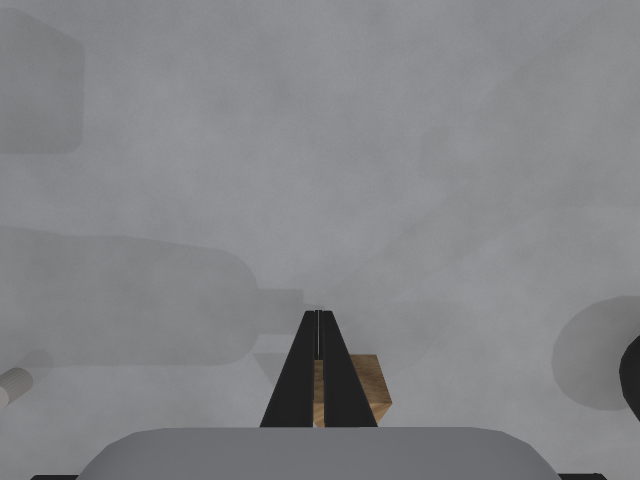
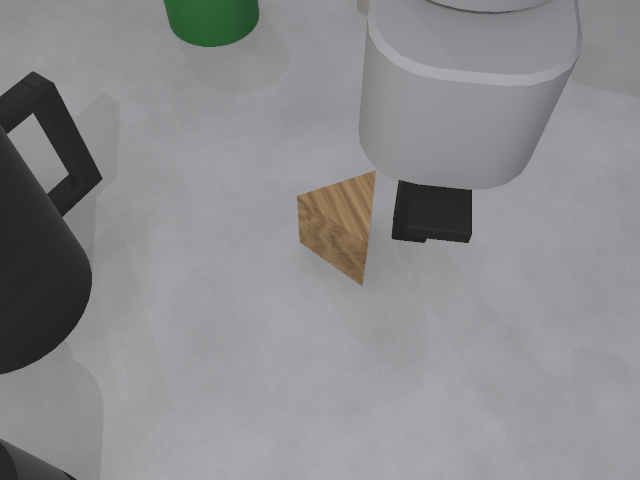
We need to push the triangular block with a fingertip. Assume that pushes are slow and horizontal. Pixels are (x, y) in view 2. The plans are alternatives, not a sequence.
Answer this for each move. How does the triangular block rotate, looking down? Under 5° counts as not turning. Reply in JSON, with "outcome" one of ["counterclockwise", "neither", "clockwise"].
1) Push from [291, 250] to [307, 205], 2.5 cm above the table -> {"outcome": "clockwise"}
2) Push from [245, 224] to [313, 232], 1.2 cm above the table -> {"outcome": "neither"}
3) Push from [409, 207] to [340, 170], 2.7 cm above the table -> {"outcome": "counterclockwise"}
